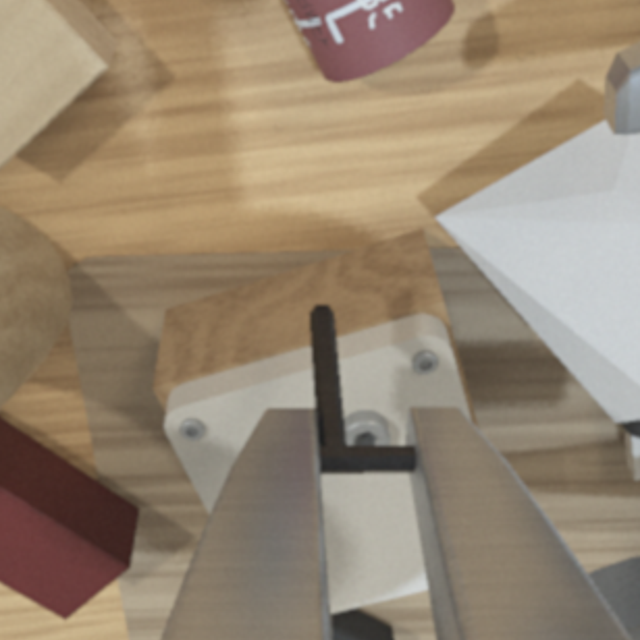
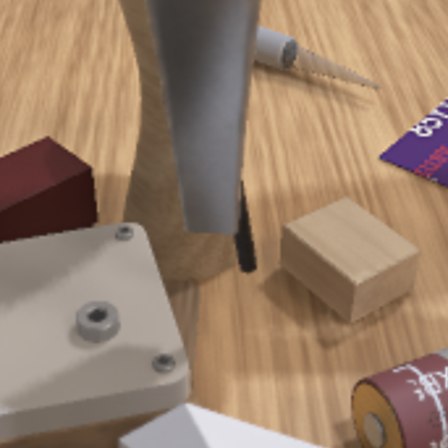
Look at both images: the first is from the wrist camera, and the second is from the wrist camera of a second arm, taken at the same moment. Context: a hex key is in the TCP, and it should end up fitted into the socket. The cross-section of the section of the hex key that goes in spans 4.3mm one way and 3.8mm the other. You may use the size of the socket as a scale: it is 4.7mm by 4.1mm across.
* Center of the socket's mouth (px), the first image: (365, 442)
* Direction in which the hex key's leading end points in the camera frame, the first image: [-0.04, -0.73, 0.68]
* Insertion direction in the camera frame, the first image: [-0.03, -0.62, 0.78]
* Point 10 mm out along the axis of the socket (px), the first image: (369, 474)
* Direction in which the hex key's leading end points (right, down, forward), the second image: [0.20, 0.71, 0.68]
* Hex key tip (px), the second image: (248, 268)
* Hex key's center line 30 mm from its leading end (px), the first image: (331, 440)
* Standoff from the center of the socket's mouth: 7.4 mm
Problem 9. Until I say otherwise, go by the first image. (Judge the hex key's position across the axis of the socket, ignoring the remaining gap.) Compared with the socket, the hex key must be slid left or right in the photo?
Right
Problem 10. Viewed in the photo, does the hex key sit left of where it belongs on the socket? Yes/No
Yes
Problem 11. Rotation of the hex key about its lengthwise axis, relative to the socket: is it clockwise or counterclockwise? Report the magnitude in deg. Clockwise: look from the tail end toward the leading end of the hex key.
Unclear from this view: somewhere between 25° clockwise and 3° counterclockwise. I'd look again from closer, or from another side.
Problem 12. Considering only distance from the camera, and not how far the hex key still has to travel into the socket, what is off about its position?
It is too close to the camera
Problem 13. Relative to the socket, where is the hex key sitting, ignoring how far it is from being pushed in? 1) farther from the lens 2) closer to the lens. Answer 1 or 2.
2
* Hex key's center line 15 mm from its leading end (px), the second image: (239, 215)
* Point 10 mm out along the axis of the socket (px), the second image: (92, 280)
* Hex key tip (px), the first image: (321, 312)
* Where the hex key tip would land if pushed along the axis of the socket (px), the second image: (248, 292)
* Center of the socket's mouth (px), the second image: (96, 314)
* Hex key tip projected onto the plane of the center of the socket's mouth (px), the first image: (319, 291)
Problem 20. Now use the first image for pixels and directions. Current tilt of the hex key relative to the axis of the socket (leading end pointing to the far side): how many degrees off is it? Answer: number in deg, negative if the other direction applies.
-9
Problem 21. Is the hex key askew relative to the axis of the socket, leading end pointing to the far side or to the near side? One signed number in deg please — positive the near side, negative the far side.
9
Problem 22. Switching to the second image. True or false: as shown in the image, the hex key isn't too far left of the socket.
True
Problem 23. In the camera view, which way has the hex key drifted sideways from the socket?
To the right
